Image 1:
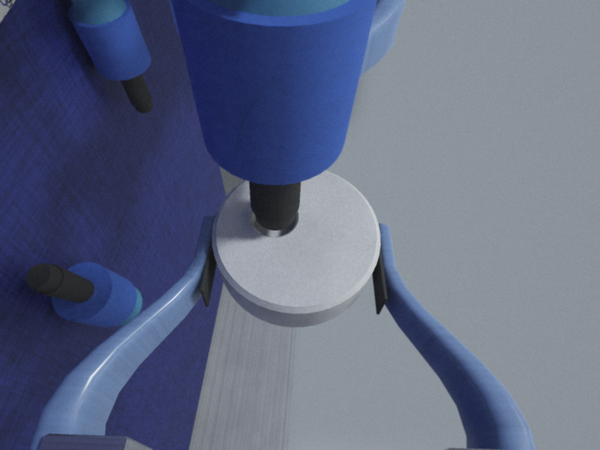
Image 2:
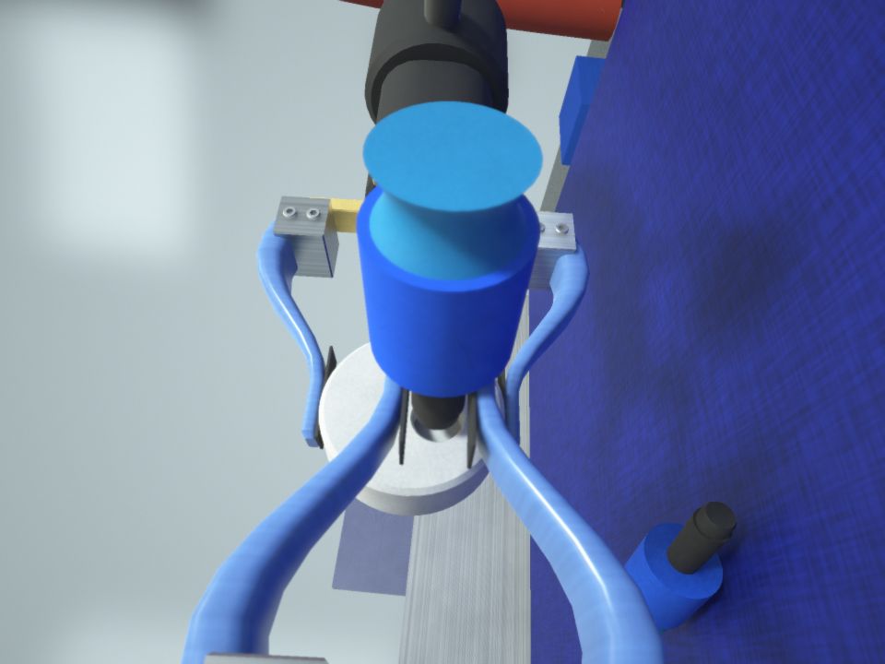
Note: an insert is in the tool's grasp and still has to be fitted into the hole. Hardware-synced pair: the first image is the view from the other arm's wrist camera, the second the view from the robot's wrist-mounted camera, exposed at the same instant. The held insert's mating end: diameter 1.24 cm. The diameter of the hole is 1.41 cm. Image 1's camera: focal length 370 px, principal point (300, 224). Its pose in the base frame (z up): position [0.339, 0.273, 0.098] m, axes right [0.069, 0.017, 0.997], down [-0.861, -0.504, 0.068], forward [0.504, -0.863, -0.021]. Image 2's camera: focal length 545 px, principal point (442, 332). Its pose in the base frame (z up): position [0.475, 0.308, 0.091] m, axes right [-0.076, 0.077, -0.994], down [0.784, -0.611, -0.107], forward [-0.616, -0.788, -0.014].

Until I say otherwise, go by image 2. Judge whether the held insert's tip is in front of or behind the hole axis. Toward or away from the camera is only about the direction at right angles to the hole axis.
Behind
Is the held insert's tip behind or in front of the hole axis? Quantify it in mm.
Behind, 0.7 mm
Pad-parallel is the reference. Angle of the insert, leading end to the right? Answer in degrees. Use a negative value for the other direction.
+1
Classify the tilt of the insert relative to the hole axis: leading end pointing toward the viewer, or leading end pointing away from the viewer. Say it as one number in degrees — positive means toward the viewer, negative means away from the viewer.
-1
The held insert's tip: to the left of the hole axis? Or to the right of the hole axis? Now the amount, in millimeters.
Left, 0.3 mm
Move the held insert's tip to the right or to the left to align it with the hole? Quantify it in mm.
Right, 0.3 mm
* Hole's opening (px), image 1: (274, 216)
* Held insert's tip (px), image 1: (275, 215)
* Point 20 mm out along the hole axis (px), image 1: (273, 177)
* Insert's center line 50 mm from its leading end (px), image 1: (275, 76)
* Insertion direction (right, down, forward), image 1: [-0.05, 0.50, 0.86]
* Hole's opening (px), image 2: (438, 417)
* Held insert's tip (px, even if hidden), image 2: (437, 412)
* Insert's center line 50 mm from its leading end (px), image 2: (444, 294)
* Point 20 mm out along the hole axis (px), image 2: (441, 378)
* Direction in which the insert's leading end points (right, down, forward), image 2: [-0.04, 0.60, 0.80]
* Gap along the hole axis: 1.6 mm
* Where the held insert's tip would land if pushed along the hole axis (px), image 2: (437, 415)
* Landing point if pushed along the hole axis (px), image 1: (275, 218)
